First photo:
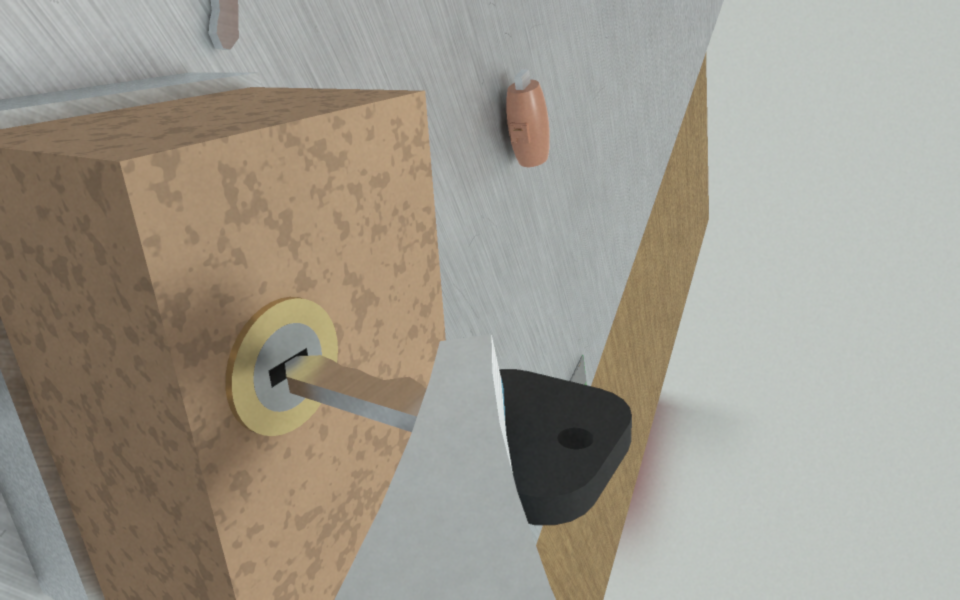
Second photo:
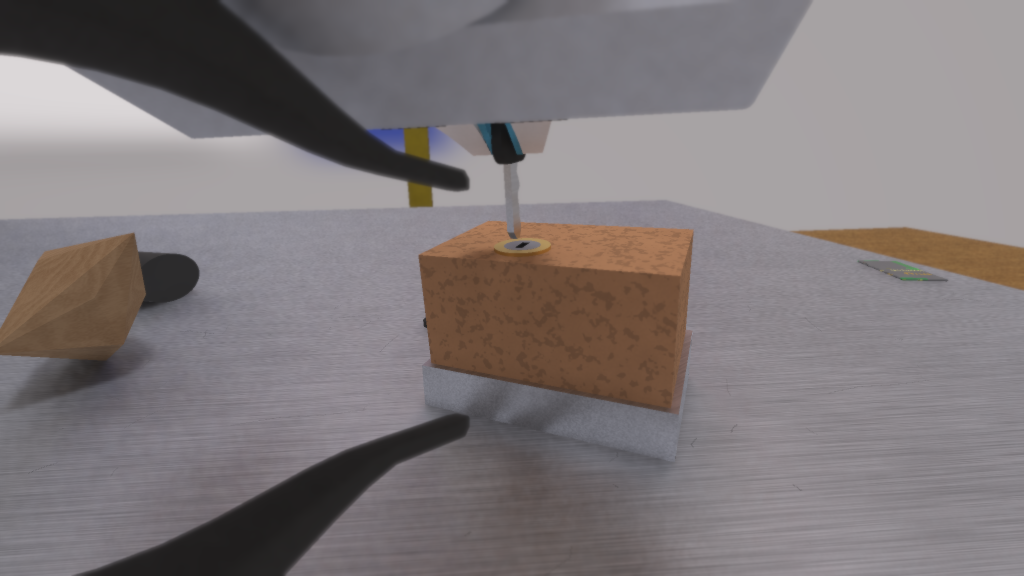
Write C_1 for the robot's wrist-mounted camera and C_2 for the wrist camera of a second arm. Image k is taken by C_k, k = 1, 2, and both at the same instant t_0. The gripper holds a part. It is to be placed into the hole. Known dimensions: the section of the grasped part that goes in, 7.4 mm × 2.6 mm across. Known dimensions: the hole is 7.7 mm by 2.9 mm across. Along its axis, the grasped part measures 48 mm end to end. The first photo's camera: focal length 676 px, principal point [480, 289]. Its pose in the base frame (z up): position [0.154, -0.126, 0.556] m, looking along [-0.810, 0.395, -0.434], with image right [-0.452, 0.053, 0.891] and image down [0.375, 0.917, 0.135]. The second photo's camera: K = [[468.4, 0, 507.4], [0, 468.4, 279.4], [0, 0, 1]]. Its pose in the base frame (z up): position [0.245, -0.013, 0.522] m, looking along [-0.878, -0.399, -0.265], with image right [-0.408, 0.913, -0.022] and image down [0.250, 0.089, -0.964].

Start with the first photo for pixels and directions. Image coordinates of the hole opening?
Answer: [289, 367]

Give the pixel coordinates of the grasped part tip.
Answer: [292, 367]

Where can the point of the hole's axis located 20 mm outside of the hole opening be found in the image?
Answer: [396, 400]

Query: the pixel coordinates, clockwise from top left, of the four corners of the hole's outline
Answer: [267, 370], [306, 347], [309, 364], [271, 388]

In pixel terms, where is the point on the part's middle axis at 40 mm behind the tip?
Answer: [545, 442]

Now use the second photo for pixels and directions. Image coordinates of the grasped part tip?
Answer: [515, 238]

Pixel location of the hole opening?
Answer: [522, 245]

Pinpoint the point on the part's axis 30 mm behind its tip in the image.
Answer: [510, 152]

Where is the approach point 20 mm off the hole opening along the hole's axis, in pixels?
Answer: [519, 190]

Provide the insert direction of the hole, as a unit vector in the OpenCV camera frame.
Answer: [0.05, 0.94, 0.33]

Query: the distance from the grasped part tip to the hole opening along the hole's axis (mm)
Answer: 3.1 mm

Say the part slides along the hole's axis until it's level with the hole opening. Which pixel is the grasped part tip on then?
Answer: [515, 246]

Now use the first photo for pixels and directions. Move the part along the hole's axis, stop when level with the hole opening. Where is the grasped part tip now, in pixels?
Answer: [276, 363]

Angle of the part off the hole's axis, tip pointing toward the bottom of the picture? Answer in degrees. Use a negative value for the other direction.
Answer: 0

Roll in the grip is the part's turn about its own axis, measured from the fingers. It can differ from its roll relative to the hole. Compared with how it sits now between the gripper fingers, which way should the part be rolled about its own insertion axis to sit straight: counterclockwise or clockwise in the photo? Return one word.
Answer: counterclockwise

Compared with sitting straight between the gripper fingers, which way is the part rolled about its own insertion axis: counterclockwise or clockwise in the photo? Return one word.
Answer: clockwise

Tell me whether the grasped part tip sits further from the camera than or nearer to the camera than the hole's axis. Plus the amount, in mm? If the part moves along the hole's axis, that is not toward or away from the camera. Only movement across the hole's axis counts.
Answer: Nearer, 2.7 mm

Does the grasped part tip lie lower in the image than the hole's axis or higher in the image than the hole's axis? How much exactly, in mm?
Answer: 0.0 mm

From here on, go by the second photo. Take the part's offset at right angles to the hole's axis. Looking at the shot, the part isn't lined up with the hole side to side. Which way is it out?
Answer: Left
